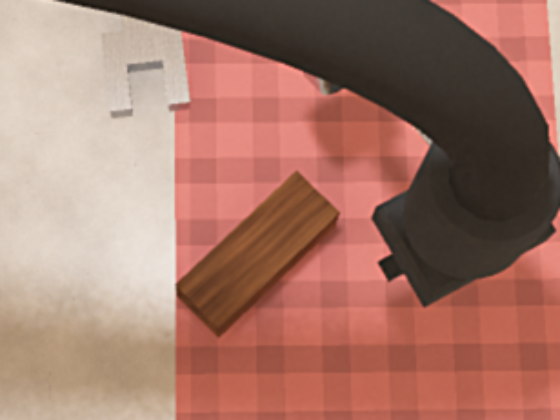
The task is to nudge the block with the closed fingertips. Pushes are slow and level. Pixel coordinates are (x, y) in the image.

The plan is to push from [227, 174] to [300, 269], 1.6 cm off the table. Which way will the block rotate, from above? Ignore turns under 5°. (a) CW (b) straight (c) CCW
a
